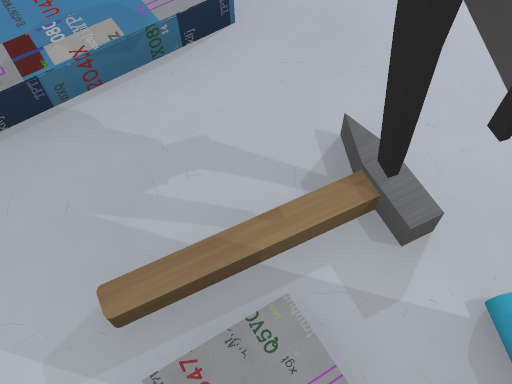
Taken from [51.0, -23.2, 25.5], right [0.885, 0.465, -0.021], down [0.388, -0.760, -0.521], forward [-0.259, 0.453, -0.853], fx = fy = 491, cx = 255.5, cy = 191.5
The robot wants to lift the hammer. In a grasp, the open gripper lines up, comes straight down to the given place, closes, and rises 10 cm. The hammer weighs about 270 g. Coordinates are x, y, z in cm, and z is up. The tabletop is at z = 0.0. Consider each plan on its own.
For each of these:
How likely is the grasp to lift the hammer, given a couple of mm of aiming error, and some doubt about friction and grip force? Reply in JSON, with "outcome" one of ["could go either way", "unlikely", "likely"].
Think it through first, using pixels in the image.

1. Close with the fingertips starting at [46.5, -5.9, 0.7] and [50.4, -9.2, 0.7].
Open fingertips: [330, 161] and [372, 229]
Their height above the table: 0.7 cm
Way in: clear.
The fingers overlap it by 0.9 cm from their tips.
Width at the pads: 1.9 cm
Once gripped, the pads press on it head-on.
Weight: about 270 g
Center of mass: [372, 190], 1.1 cm horizontally from the middle of where it's gripped
The pads can hold that.
Answer: {"outcome": "likely"}

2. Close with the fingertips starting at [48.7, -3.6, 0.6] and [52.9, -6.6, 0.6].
Open fingertips: [378, 147] and [428, 210]
Their height above the table: 0.6 cm
Way in: a finger hits the hammer at [429, 201].
Answer: {"outcome": "unlikely"}

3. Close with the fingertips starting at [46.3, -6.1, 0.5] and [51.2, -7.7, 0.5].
Open fingertips: [327, 163] and [393, 215]
Their height above the table: 0.5 cm
Way in: a finger hits the hammer at [405, 196].
Answer: {"outcome": "unlikely"}
